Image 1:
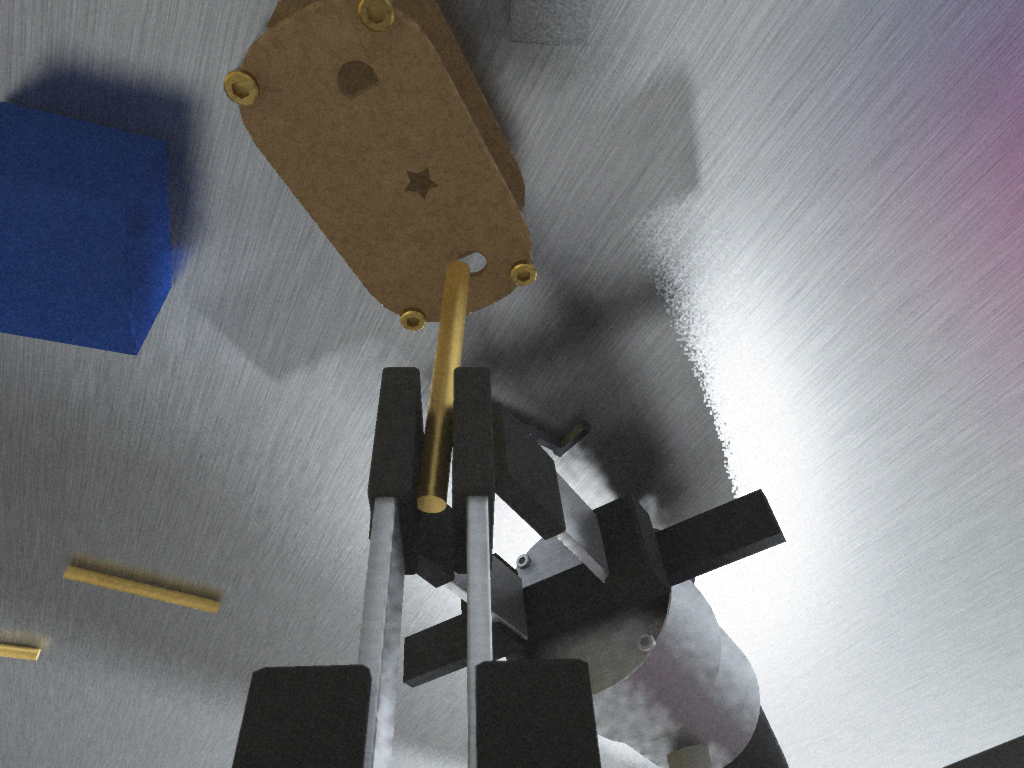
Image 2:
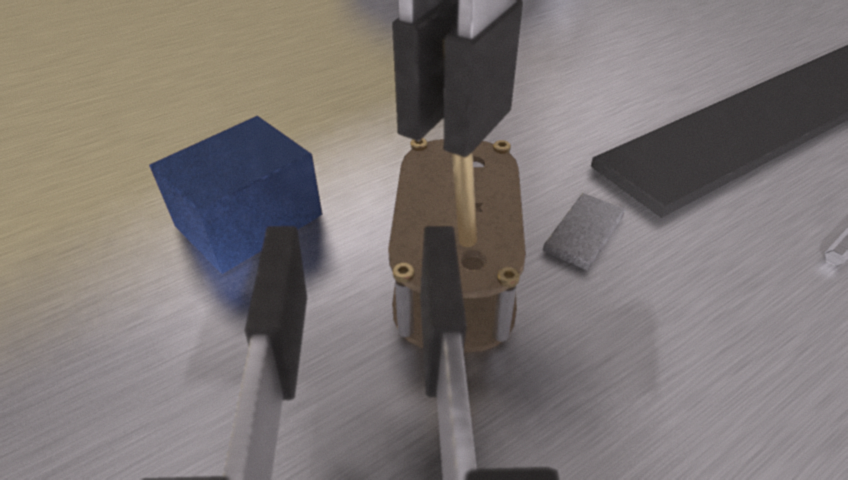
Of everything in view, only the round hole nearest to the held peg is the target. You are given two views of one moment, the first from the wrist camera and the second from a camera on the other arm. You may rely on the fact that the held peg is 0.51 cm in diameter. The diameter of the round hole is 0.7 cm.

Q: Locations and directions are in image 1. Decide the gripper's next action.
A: Tilt the held peg's rear end 4° to the right and 4° nearer to the camera, pivoting on its tip. Shift the held peg 3.0 mm to the right and 2.0 mm further from the camera. Then guide it straight in.
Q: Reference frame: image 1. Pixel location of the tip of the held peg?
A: [458, 269]
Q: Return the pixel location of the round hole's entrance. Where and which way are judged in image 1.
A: [471, 265]
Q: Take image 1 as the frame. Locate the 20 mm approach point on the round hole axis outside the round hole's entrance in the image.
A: [472, 320]
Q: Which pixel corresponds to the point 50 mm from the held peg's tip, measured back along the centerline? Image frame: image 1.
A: [437, 450]
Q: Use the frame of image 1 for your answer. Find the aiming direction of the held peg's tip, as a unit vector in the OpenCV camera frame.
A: [0.02, -0.73, 0.68]
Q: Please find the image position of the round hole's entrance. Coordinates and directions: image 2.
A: [472, 259]
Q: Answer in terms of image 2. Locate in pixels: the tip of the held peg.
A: [467, 240]
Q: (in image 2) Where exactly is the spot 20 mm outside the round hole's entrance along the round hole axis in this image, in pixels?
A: [476, 207]
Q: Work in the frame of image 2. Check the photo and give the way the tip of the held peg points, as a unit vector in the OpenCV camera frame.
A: [0.10, 0.70, 0.71]
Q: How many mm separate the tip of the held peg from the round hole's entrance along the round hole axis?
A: 4.6 mm
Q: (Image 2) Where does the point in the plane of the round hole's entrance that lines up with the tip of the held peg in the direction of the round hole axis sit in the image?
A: [467, 251]
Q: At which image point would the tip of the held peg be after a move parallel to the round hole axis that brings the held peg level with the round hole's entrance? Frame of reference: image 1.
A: [458, 258]
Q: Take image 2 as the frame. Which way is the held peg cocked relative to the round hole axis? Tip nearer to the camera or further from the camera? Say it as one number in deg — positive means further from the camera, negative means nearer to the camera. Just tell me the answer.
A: 2
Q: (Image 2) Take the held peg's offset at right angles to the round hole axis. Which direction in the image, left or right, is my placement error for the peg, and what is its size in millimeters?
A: Left, 1.8 mm
